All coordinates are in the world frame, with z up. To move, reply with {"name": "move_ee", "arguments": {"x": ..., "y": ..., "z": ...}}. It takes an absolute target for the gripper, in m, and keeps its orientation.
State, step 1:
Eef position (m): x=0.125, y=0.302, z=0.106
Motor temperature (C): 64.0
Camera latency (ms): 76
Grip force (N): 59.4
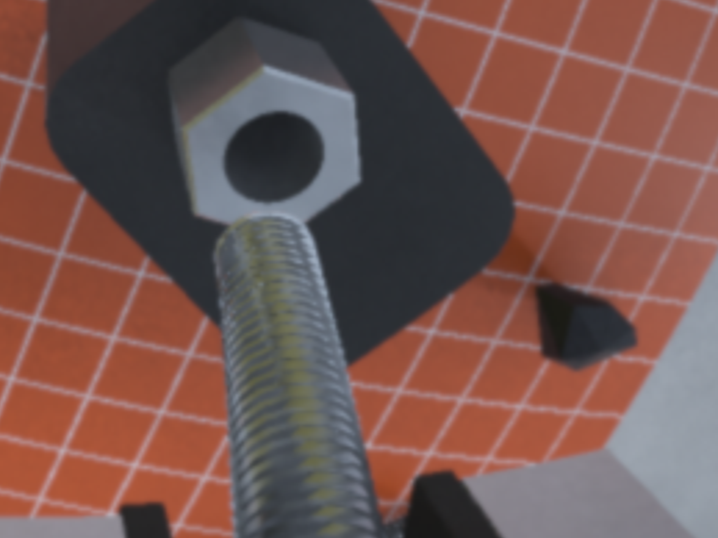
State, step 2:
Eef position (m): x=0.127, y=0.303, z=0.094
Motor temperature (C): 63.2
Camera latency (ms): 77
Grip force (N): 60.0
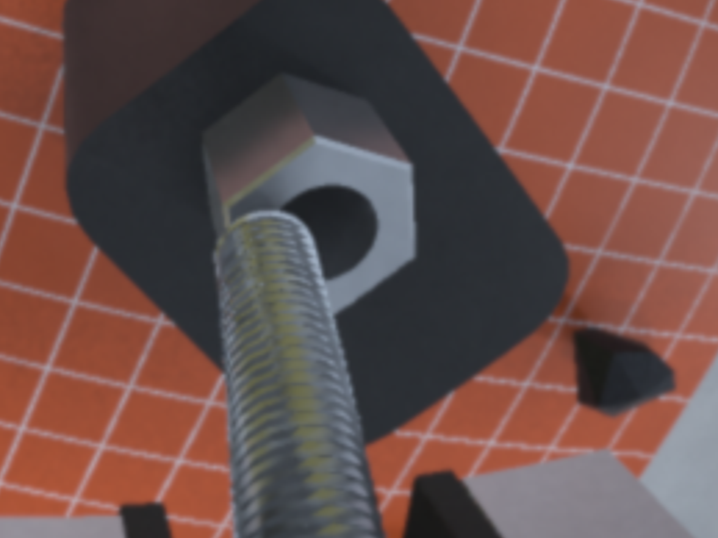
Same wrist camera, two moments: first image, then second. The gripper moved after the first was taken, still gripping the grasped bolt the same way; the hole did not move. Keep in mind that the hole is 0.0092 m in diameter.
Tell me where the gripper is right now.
x=0.127, y=0.303, z=0.094
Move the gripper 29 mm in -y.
{"name": "move_ee", "arguments": {"x": 0.127, "y": 0.274, "z": 0.094}}
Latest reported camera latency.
77 ms
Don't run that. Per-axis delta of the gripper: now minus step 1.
x=0.002, y=0.001, z=-0.012
